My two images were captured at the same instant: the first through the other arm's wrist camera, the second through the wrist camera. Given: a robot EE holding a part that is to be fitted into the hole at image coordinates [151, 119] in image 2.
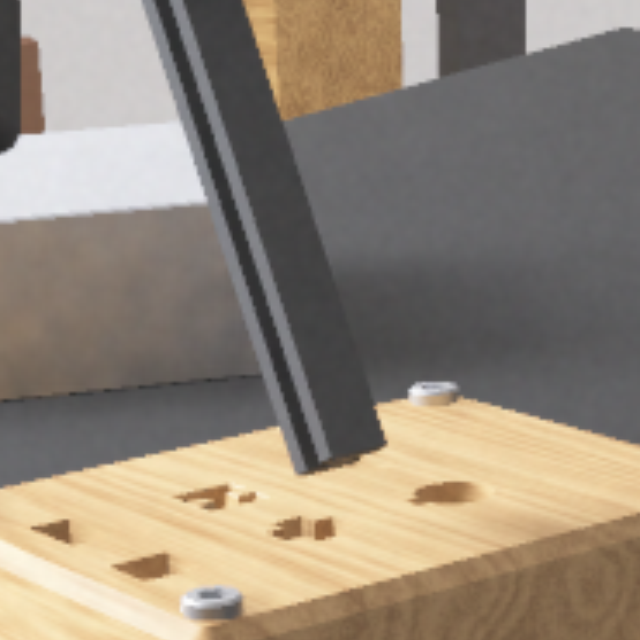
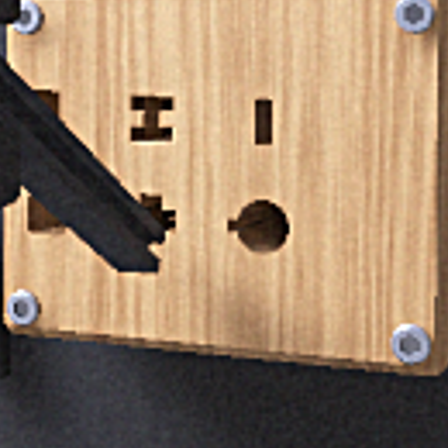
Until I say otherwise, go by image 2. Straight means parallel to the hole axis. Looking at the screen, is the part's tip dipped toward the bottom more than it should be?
Yes
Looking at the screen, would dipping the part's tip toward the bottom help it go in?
No
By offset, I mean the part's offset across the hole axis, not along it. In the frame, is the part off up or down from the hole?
down
